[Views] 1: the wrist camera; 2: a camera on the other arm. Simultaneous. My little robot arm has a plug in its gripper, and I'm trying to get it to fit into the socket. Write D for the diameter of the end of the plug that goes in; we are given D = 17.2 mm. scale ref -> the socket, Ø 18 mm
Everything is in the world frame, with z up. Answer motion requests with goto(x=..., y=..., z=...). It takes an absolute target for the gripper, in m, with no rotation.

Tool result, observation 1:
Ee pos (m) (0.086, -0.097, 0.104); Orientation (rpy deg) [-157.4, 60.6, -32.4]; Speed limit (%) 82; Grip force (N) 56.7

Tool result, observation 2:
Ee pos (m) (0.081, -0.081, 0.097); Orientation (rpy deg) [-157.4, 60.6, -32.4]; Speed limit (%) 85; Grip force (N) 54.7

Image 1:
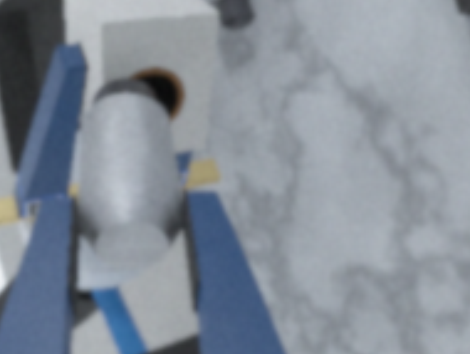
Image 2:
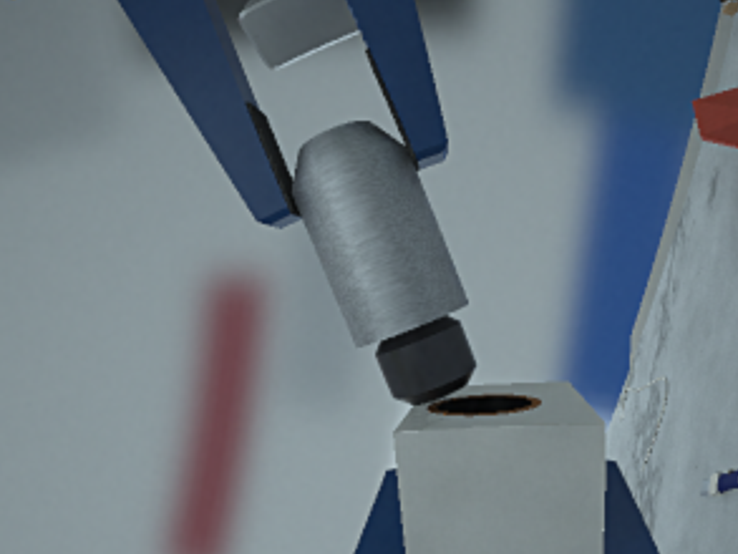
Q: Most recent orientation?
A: [-157.4, 60.6, -32.4]

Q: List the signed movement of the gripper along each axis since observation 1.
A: (-0.005, 0.016, -0.007)

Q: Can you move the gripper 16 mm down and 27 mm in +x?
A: goto(x=0.108, y=-0.081, z=0.081)
